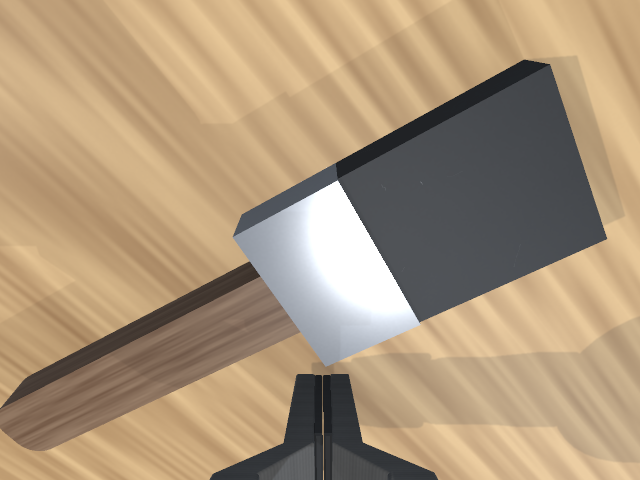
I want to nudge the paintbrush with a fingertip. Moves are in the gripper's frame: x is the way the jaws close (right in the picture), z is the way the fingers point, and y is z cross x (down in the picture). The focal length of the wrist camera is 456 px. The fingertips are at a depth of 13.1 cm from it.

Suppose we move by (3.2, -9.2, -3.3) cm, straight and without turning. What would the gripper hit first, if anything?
The paintbrush
